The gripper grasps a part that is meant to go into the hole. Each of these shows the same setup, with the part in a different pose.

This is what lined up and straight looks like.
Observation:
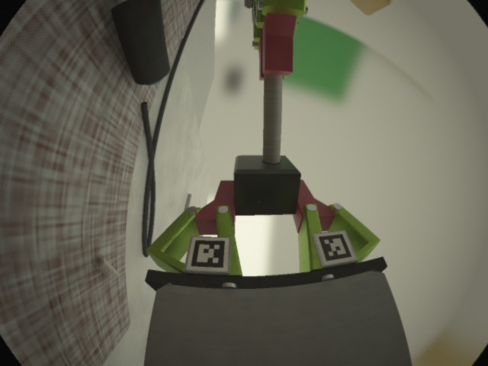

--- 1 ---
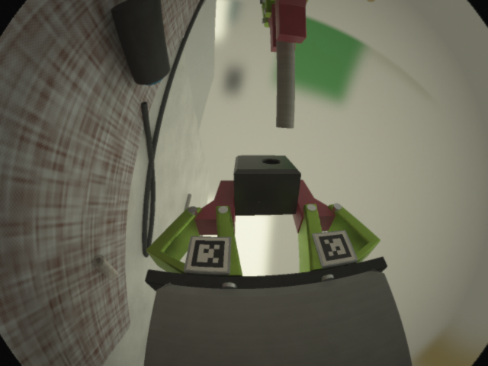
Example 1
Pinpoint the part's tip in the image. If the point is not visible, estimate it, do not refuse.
(284,127)
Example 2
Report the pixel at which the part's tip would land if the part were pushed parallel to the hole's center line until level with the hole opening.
(283,161)
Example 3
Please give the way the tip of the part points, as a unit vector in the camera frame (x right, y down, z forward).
[0.00, 0.92, 0.40]
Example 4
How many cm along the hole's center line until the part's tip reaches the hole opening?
1.89 cm

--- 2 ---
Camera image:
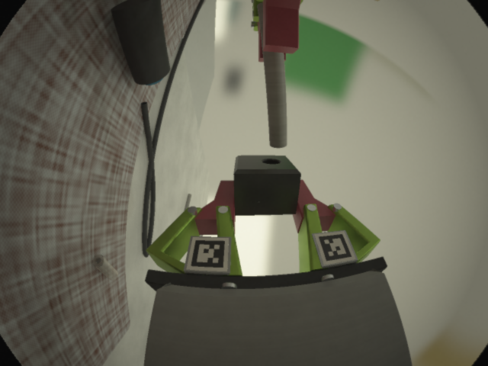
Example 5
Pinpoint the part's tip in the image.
(278,144)
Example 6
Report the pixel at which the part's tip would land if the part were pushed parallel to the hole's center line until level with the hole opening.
(277,161)
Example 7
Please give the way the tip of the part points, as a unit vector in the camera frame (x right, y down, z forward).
[0.10, 0.79, 0.60]
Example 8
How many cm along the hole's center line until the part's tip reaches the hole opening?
0.95 cm

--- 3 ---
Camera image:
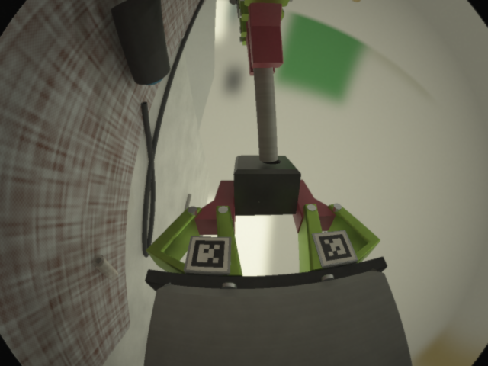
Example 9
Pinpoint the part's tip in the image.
(268,159)
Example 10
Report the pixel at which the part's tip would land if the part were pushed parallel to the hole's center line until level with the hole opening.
(268,163)
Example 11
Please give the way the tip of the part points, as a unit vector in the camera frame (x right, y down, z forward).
[0.07, 0.91, 0.40]
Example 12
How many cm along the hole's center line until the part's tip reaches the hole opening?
0.24 cm

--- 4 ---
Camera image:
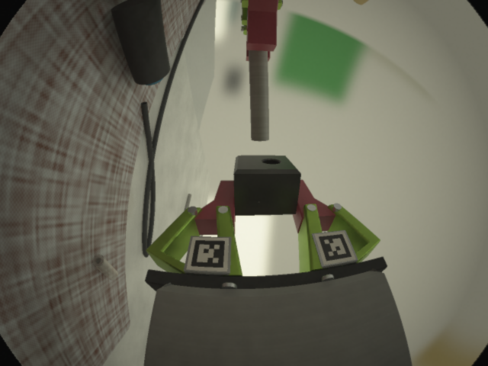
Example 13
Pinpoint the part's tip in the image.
(260,139)
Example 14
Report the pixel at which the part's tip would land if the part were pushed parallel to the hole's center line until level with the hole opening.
(259,161)
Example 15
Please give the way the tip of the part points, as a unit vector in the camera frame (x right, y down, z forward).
[0.03, 0.90, 0.43]
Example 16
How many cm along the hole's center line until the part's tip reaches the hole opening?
1.20 cm

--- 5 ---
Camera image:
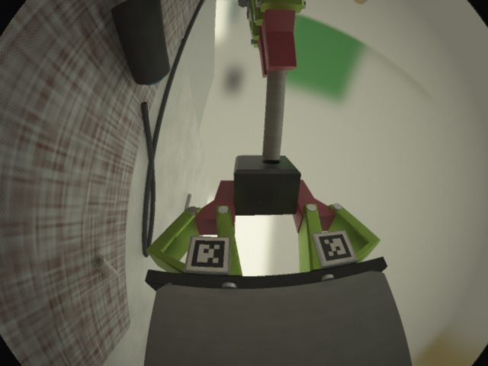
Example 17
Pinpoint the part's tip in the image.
(270,157)
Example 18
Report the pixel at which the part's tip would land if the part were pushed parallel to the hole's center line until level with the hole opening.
(270,162)
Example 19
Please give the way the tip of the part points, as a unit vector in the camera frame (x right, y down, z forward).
[-0.05, 0.93, 0.37]
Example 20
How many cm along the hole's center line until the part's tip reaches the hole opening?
0.25 cm

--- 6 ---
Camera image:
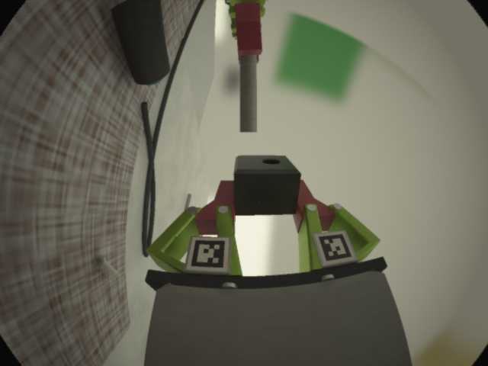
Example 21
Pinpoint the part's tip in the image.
(248,132)
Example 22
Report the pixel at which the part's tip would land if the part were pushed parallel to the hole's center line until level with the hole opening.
(248,157)
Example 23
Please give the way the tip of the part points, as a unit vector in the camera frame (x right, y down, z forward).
[0.00, 0.96, 0.28]
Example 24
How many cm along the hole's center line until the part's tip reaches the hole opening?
1.50 cm

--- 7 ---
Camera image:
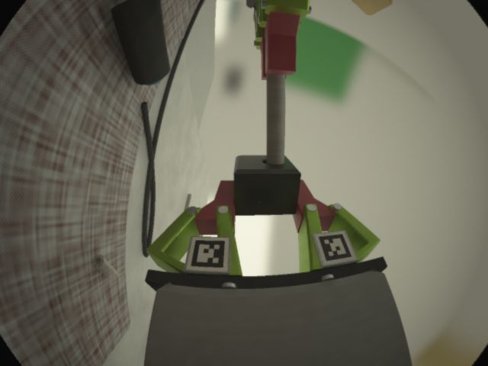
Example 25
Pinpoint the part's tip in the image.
(275,162)
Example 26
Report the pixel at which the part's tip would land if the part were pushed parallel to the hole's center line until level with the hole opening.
(275,162)
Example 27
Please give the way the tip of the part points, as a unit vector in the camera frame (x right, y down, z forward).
[0.01, 0.93, 0.36]
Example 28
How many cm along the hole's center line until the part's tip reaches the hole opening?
0.04 cm
